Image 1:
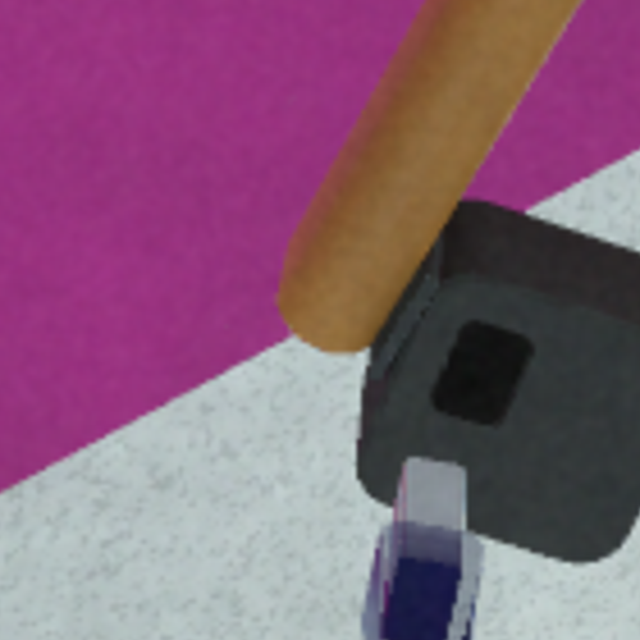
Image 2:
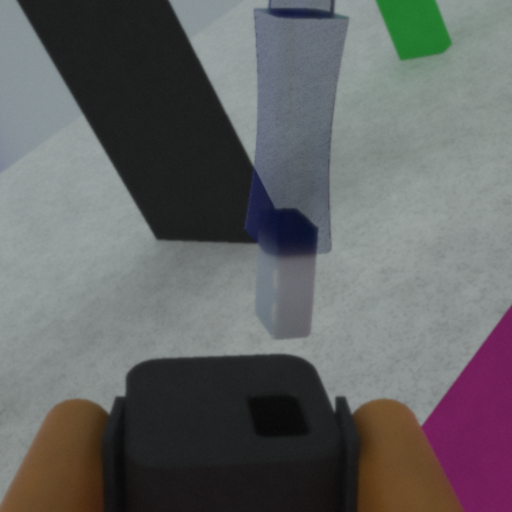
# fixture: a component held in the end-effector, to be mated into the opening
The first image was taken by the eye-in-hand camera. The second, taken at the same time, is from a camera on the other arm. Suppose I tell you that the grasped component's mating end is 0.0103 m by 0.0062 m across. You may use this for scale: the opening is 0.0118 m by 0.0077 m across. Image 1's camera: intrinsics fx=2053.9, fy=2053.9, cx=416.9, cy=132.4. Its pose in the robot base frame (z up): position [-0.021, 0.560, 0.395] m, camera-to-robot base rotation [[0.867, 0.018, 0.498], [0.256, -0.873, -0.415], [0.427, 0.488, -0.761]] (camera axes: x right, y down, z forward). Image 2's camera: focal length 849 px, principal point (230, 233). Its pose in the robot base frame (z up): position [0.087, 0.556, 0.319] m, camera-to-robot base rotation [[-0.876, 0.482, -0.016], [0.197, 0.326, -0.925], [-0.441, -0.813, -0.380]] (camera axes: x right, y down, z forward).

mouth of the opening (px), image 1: (480, 376)
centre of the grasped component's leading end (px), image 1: (426, 500)
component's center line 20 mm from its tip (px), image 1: (420, 622)
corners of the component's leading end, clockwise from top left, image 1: (406, 456), (464, 466), (445, 544), (389, 534)
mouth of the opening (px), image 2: (277, 413)
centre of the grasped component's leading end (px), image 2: (281, 324)
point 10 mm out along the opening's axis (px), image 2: (280, 352)
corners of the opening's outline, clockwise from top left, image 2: (247, 394), (296, 392), (311, 433), (257, 436)
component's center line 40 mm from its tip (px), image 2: (297, 66)
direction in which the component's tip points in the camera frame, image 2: [-0.03, 0.94, 0.34]
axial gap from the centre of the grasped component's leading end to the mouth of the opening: 9 mm
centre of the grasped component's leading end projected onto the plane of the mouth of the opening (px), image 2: (279, 378)
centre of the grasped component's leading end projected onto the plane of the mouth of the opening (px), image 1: (428, 448)
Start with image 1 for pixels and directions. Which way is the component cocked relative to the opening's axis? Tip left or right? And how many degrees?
right, 1 degree
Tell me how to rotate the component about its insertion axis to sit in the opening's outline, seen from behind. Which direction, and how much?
Clockwise, 9 degrees
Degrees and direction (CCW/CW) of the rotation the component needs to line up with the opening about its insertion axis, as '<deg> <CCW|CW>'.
9 CW
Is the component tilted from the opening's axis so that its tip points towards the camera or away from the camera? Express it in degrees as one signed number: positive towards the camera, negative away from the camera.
-1
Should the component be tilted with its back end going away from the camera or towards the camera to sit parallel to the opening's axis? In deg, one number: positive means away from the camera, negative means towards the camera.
1
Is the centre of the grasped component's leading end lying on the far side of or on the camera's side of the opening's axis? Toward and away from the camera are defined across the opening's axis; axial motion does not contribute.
far side
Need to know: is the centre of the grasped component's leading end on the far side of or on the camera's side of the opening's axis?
far side
